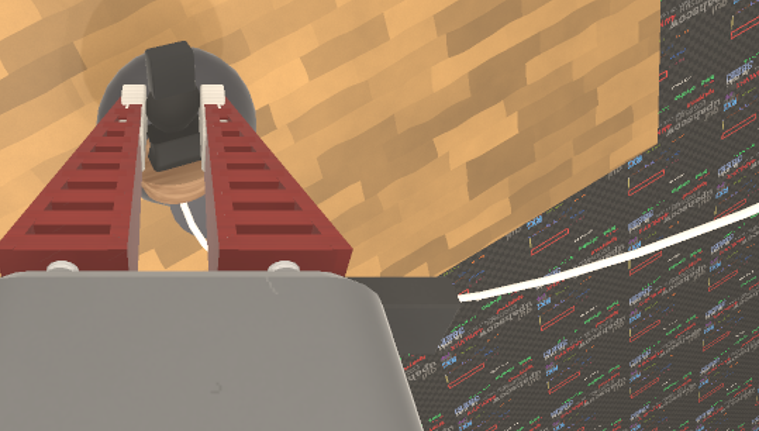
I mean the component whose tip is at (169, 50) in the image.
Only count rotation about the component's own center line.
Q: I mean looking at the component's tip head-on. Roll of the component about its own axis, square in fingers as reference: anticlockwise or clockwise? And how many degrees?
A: anticlockwise, 19 degrees
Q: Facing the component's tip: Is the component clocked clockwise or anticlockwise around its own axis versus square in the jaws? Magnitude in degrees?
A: anticlockwise, 19 degrees
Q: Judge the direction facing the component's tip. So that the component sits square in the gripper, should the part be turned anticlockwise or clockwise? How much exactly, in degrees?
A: clockwise, 19 degrees
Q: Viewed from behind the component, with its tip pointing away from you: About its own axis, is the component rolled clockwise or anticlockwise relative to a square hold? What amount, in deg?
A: clockwise, 19 degrees
